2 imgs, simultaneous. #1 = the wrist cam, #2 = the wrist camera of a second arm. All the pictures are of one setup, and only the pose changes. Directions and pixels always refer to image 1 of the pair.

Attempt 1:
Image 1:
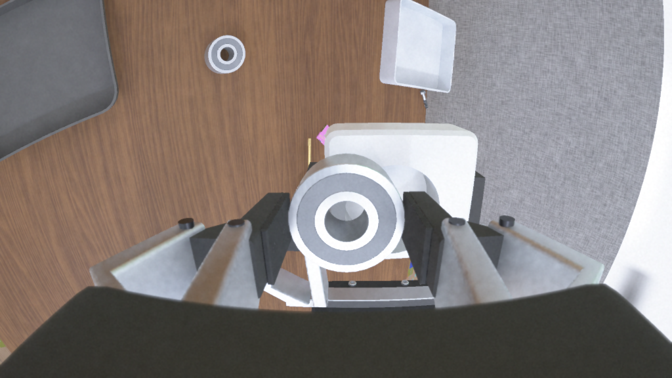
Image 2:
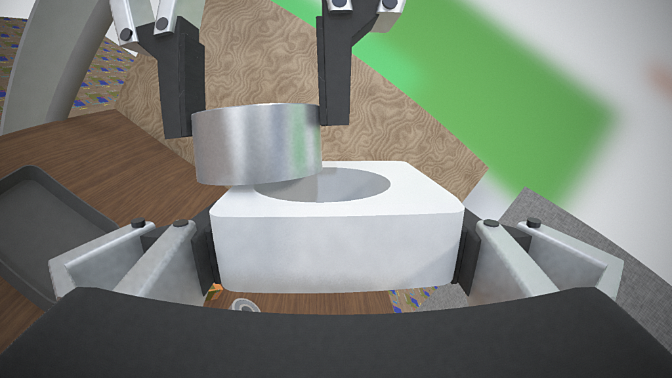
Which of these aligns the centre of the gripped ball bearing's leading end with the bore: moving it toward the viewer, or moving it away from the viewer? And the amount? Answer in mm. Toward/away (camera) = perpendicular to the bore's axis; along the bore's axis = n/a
Away, 11.1 mm
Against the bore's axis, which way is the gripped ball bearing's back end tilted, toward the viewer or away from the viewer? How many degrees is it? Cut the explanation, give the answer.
Toward, 4°

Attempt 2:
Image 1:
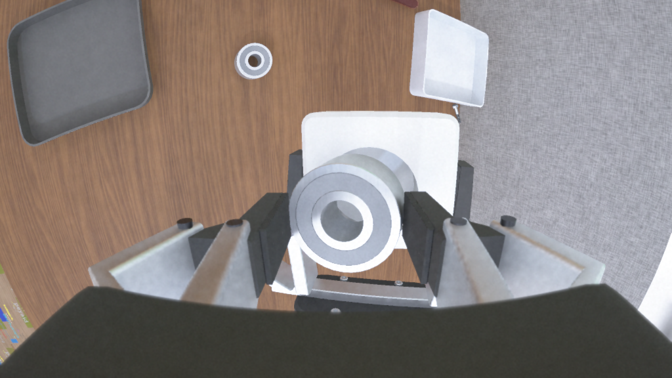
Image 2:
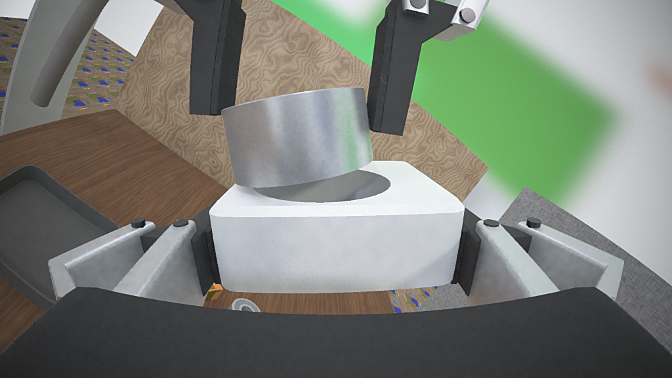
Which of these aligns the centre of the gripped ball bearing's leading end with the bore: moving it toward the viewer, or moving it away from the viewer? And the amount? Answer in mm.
Toward, 2.9 mm

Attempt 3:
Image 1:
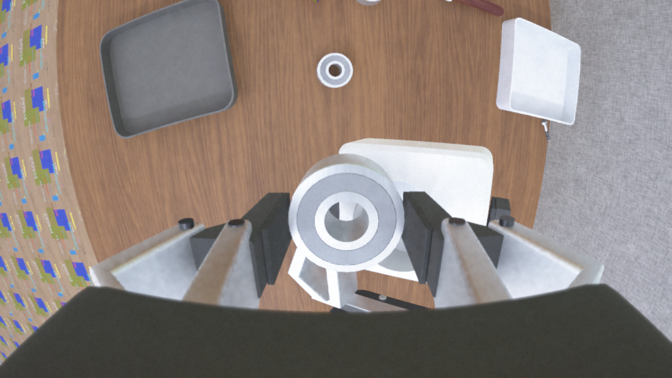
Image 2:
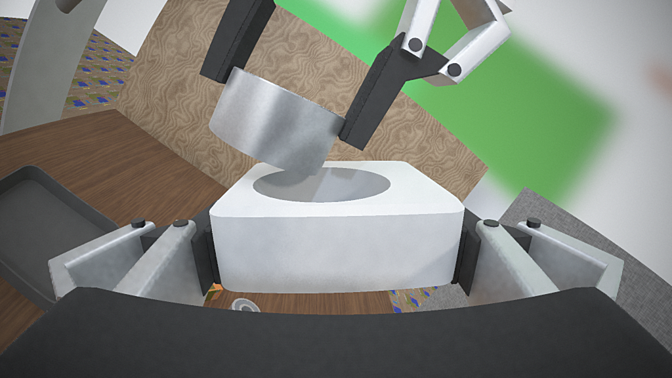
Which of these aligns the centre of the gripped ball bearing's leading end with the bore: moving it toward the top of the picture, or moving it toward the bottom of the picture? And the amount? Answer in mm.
Down, 11.6 mm
